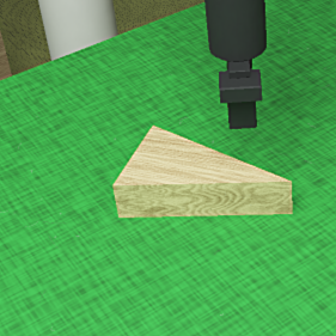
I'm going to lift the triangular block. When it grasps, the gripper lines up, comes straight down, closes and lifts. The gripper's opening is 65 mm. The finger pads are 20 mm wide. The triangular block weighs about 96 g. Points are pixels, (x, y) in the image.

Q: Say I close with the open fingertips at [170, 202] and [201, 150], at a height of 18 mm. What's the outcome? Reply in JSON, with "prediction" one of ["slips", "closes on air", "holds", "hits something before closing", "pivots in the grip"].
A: {"prediction": "holds"}
